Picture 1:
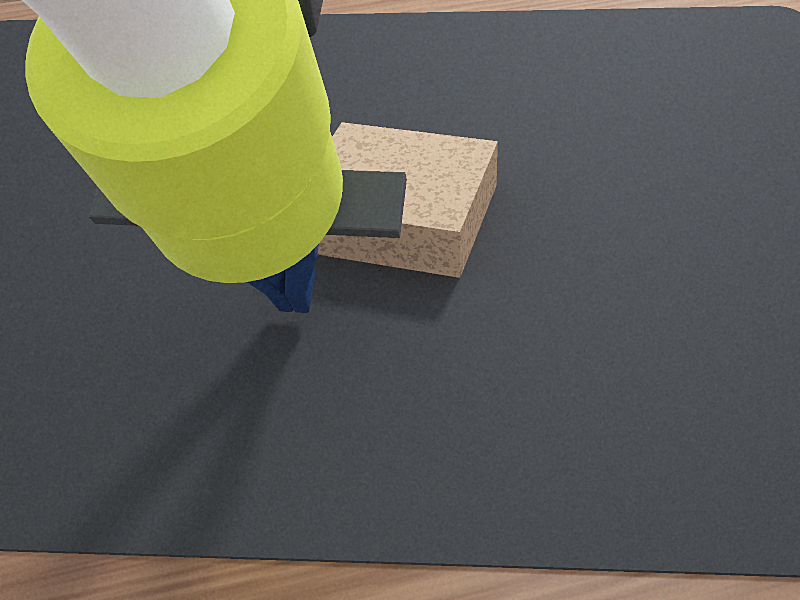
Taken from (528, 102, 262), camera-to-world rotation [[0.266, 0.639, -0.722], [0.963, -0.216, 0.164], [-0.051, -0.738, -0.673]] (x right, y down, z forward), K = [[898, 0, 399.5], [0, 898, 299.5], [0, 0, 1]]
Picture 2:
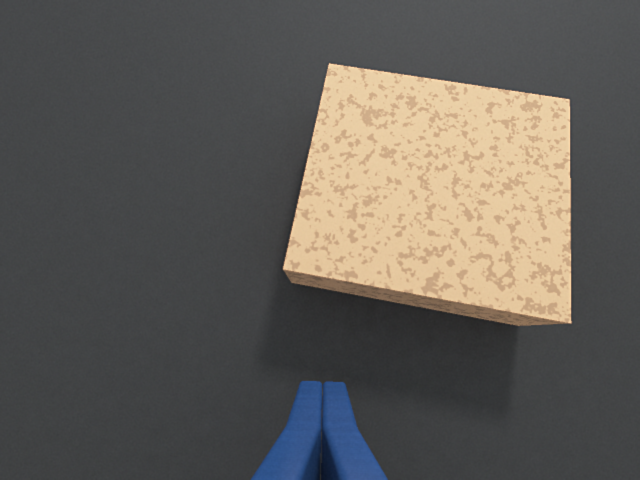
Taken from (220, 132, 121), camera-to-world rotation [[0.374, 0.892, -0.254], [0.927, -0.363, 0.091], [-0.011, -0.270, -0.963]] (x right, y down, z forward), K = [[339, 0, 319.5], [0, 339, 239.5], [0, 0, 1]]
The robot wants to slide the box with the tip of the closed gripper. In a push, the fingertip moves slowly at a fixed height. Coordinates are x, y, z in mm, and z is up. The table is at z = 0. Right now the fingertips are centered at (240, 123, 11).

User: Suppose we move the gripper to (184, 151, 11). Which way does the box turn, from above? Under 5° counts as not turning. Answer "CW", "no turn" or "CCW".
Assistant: CW
